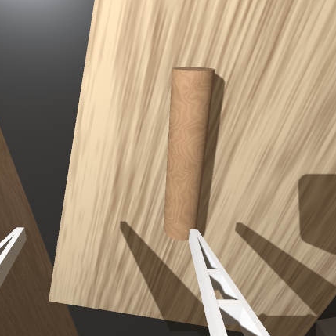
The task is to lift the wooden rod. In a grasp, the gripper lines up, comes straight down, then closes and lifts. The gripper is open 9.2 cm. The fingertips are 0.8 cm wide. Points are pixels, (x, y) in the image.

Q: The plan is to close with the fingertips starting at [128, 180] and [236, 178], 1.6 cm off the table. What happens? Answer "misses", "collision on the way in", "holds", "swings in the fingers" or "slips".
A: holds
